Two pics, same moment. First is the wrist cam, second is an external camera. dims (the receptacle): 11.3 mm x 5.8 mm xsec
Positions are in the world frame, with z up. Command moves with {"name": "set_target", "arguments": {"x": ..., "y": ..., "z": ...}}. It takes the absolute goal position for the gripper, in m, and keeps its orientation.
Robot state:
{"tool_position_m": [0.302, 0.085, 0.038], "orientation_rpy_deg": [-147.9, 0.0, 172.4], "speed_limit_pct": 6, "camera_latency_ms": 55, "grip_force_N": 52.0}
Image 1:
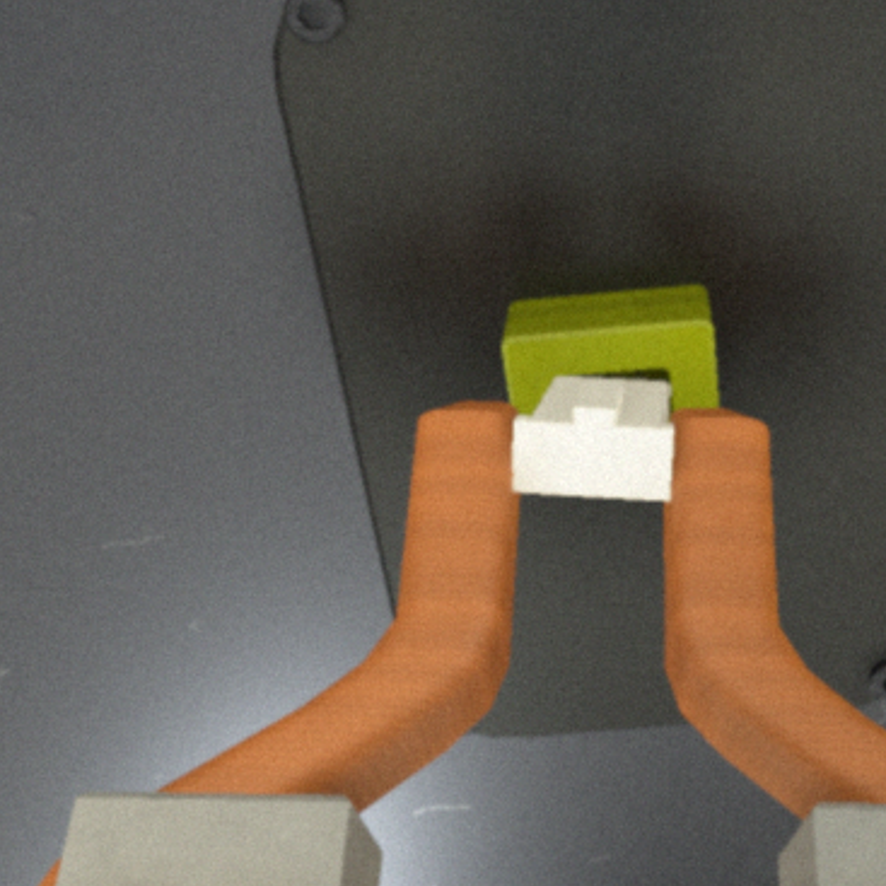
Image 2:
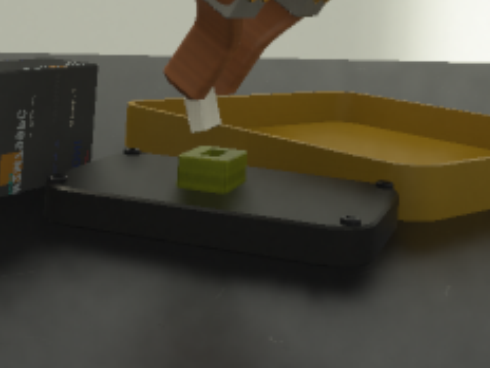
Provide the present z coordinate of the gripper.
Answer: 0.038
